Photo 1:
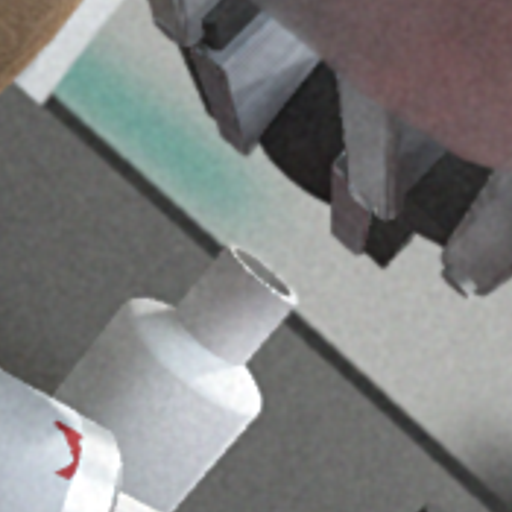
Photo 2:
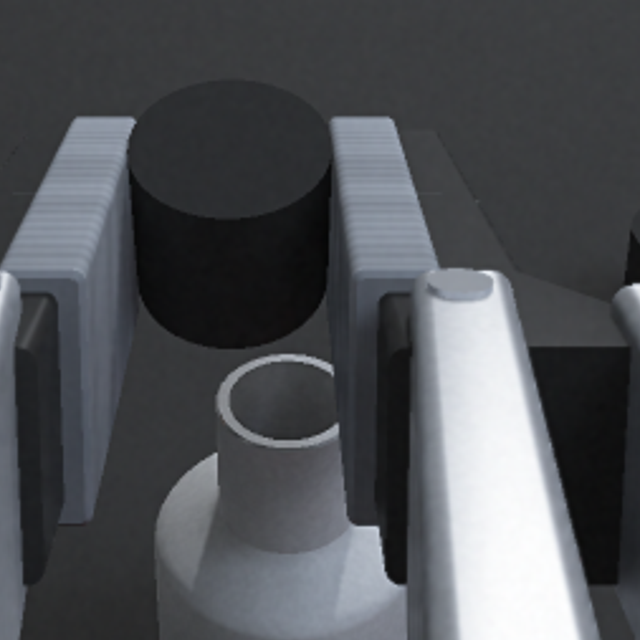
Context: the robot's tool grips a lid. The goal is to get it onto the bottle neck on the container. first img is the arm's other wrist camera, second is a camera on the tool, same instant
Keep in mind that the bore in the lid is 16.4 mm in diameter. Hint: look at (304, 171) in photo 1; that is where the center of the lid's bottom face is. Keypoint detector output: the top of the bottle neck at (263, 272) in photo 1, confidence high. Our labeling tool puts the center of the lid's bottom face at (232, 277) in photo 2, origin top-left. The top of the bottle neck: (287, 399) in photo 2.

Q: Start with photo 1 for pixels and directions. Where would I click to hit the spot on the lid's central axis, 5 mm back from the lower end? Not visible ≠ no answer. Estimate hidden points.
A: (322, 149)

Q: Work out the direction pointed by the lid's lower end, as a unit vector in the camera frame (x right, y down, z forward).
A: [-0.61, 0.66, 0.44]

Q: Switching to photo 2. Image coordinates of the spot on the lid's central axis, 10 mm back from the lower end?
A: (231, 206)

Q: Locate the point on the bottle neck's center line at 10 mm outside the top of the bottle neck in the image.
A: (287, 325)

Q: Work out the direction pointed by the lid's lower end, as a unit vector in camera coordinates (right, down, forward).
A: [0.00, 0.78, 0.63]

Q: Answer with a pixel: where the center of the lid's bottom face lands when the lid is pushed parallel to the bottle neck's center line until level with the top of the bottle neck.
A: (236, 413)

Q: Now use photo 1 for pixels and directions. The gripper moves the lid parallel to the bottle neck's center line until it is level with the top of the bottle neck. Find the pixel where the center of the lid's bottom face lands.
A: (236, 251)

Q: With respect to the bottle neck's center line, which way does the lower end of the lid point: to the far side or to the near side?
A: far side

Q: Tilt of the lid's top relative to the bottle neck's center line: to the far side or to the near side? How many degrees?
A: 11.0° to the near side

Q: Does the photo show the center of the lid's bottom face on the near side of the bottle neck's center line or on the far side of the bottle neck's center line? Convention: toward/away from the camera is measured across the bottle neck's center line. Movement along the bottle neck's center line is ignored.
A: near side

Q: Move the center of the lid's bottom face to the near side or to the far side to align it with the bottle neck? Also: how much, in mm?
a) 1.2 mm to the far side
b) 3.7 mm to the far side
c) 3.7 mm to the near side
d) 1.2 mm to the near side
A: a

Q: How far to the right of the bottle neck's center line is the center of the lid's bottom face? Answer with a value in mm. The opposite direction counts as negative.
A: -5.9

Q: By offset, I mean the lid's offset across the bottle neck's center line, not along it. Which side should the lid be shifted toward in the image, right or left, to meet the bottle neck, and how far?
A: Right, 5.9 mm

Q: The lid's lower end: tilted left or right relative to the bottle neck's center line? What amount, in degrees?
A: 1.5° right
